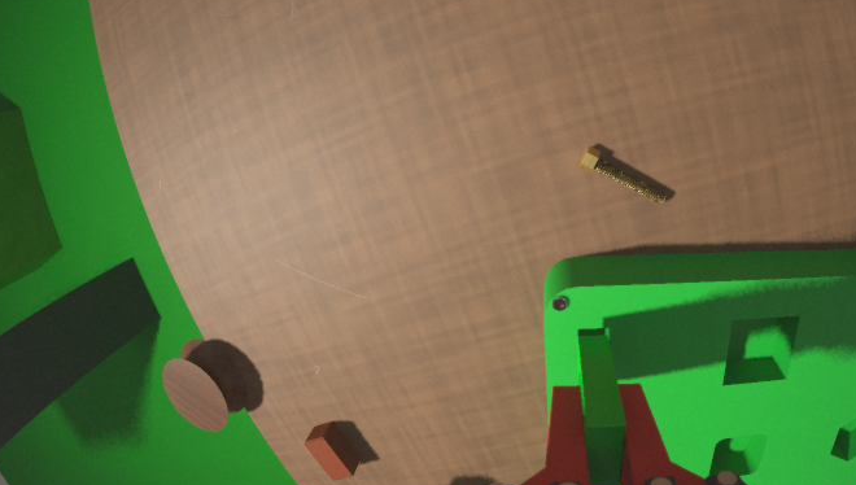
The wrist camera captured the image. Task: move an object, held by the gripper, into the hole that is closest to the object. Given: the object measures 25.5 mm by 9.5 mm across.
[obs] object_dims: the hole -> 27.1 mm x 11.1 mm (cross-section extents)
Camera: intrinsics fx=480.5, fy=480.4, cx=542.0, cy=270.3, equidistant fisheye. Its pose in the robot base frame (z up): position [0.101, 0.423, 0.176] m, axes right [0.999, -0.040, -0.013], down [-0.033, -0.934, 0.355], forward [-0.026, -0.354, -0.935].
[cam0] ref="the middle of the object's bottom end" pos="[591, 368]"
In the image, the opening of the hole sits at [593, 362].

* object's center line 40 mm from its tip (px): [602, 447]
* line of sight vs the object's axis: 32°
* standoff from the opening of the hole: 9.6 mm
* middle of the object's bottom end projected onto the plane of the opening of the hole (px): [589, 353]
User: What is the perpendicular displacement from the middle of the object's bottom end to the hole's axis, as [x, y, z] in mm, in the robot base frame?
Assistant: [1.5, -3.5, 0.0]
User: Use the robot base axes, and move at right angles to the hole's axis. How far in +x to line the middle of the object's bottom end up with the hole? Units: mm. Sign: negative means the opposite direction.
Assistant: +1.5
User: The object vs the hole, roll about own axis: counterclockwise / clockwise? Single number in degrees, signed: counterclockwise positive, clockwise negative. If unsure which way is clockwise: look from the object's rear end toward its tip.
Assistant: -1
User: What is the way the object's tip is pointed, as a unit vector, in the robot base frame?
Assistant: [0.01, -0.01, -1.00]
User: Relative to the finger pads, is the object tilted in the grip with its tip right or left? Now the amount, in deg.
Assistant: right, 1°
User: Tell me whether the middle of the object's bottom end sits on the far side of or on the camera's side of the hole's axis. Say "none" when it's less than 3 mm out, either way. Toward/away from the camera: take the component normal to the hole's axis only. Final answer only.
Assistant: camera's side
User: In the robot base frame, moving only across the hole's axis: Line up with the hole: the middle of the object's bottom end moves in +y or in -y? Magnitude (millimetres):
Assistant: -y, 3.5 mm
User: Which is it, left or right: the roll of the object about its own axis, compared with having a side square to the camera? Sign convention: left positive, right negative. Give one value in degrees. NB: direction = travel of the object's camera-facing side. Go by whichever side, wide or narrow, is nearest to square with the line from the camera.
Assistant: -8
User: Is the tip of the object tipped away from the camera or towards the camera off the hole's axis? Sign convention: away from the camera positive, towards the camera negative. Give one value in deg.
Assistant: +1
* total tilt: 1°
